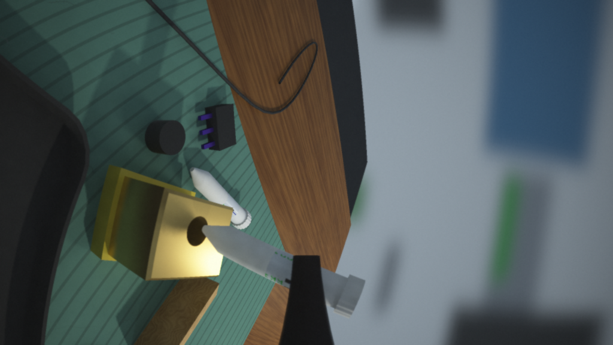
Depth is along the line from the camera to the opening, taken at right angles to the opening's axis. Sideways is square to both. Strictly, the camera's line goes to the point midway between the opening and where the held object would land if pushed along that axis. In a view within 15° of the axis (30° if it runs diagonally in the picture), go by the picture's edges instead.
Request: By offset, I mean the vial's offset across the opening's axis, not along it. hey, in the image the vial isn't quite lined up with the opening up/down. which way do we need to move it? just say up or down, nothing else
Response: down
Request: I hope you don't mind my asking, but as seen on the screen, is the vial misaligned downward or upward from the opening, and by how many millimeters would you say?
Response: Upward, 3 mm
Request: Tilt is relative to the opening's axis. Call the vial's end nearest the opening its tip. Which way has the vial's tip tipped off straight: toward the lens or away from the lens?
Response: Toward the lens, by 10°.
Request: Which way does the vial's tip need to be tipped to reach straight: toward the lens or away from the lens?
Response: Away from the lens, by 10°.
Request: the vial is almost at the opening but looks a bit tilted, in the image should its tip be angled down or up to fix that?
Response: its tip should be angled down.
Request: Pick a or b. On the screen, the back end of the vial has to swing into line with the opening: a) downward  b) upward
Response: b
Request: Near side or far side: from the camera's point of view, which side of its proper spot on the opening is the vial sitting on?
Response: Far side
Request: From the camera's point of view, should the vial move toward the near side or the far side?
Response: Toward the near side.
